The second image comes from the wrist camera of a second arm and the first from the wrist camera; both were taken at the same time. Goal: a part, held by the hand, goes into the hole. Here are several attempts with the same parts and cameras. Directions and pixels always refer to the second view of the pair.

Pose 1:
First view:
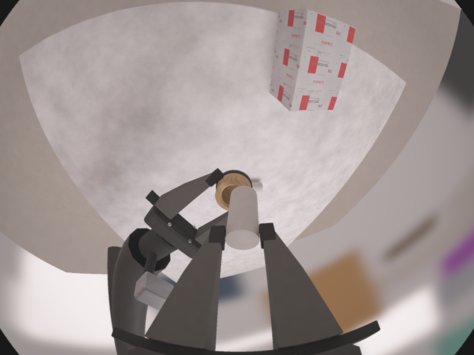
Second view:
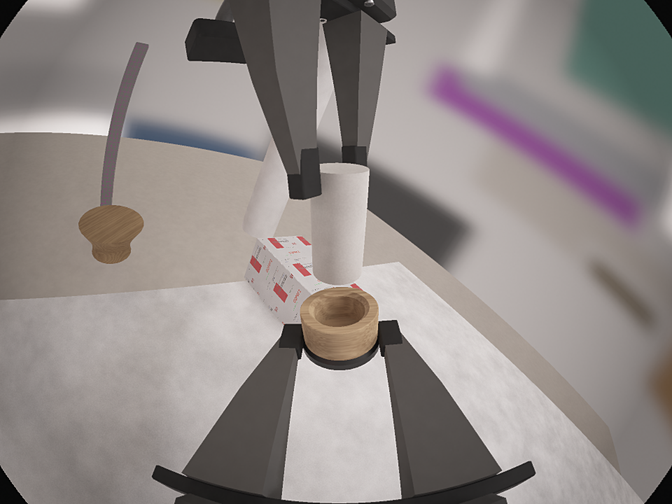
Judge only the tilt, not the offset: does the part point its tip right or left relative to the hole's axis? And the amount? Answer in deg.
left, 4.2 deg
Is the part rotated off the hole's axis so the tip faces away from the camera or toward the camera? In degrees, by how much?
away, 6.7 deg
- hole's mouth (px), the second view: [339, 307]
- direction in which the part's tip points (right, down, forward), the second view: [-0.02, 0.86, 0.50]

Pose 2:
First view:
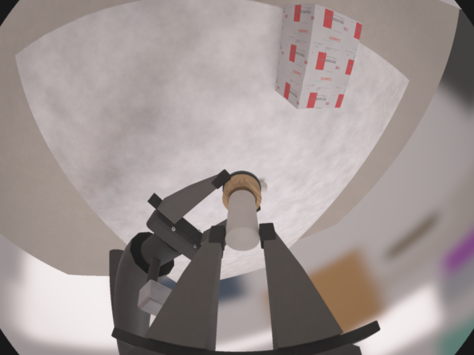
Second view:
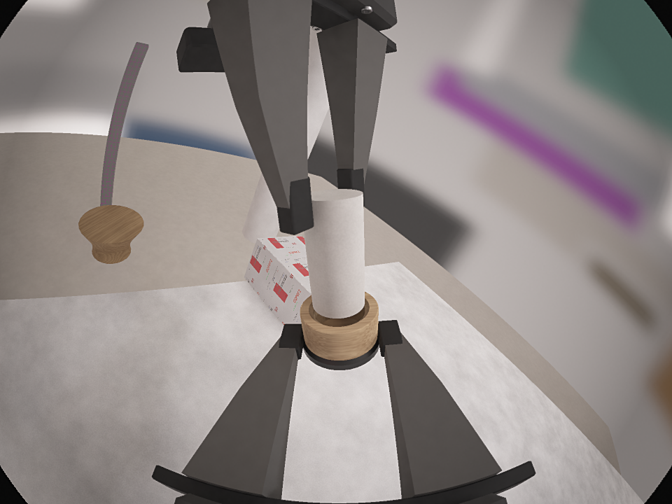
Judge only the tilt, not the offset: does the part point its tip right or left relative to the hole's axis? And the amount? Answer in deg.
0.0 deg
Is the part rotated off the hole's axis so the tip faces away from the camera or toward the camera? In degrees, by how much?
0.0 deg
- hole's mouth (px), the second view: [339, 307]
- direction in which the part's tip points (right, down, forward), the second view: [0.06, 0.92, 0.40]

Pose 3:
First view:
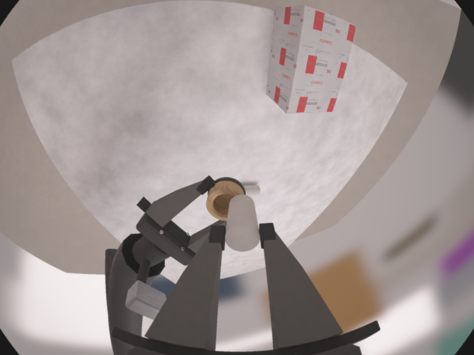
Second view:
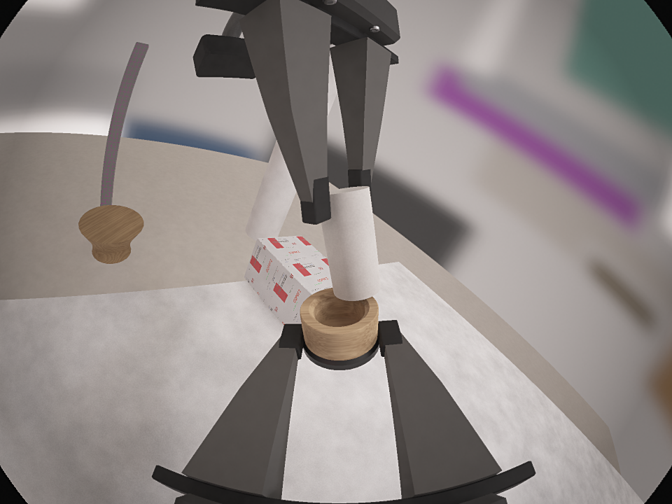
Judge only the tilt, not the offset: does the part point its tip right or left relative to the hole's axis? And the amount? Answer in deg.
right, 5.7 deg
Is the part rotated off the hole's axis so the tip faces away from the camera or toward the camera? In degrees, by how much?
toward, 4.6 deg
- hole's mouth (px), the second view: [339, 307]
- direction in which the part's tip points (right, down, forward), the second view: [0.16, 0.94, 0.32]

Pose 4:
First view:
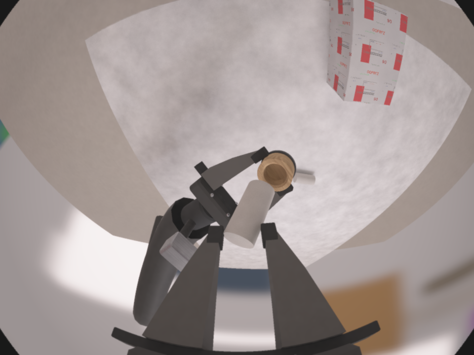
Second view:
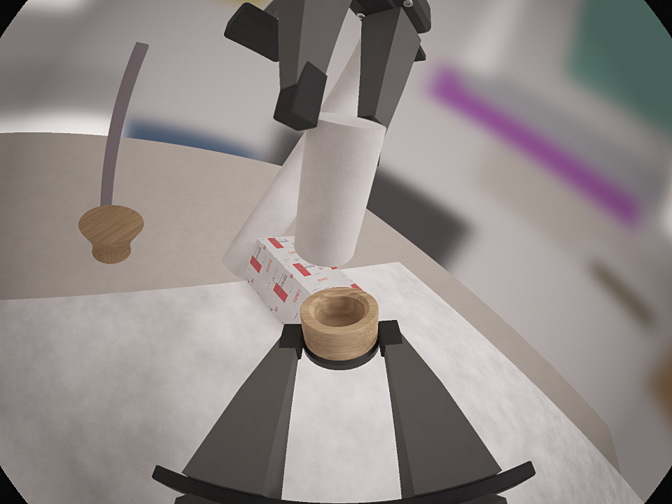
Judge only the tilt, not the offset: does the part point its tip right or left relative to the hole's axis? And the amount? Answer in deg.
left, 12.1 deg
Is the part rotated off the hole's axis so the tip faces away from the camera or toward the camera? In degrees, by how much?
away, 16.2 deg
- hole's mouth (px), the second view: [339, 307]
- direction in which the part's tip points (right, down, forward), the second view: [-0.17, 0.77, 0.62]

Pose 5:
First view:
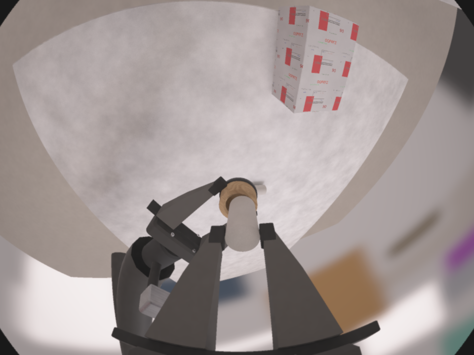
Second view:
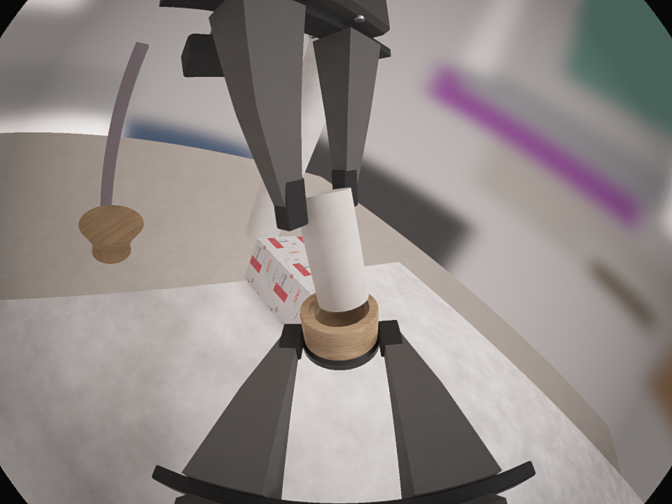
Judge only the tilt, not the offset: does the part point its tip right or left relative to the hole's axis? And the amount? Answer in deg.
right, 7.2 deg
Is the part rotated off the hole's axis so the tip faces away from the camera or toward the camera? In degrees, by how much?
toward, 6.3 deg
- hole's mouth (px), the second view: [339, 307]
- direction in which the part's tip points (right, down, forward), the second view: [0.19, 0.94, 0.29]

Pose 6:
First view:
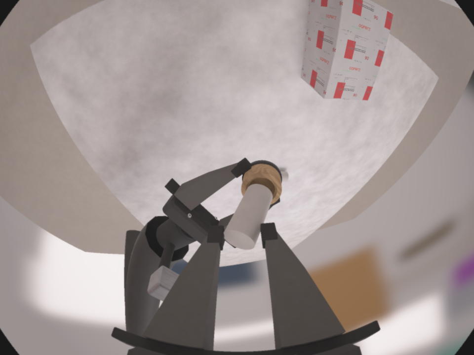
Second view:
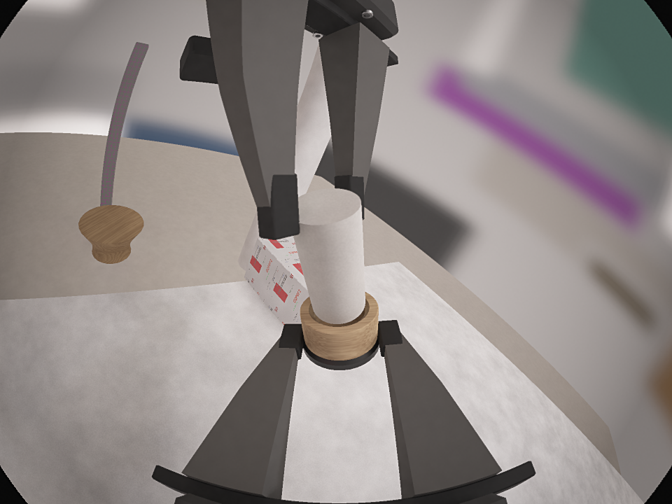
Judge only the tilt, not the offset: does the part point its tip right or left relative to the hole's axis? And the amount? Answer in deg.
right, 3.1 deg
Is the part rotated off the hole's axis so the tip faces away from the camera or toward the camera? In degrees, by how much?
away, 15.9 deg
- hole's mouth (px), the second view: [339, 307]
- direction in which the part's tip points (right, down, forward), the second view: [0.10, 0.77, 0.63]
